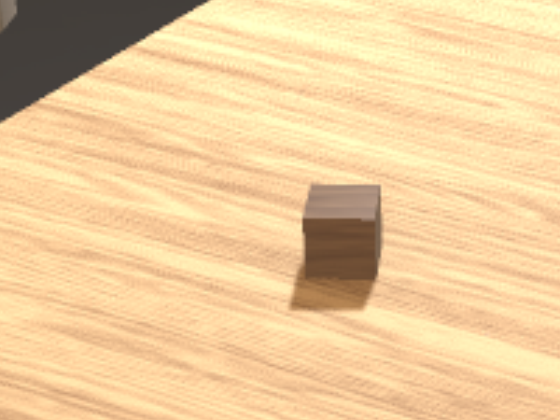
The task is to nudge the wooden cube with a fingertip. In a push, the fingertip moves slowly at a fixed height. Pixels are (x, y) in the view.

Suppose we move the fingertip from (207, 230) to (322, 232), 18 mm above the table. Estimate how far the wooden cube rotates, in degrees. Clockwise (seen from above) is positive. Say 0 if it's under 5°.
-21
